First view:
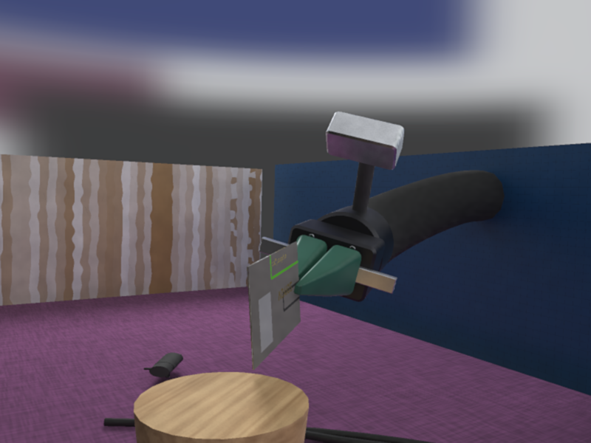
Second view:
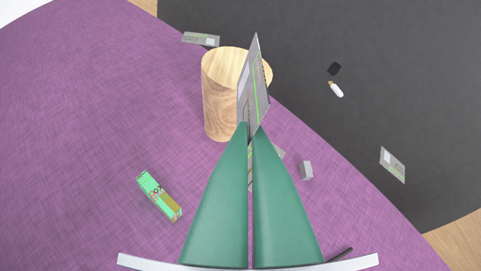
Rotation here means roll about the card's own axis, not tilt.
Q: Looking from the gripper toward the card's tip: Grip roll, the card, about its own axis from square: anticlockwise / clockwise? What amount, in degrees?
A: clockwise, 16°
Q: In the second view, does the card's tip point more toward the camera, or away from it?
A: away
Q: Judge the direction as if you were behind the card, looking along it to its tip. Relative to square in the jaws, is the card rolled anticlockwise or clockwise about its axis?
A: clockwise
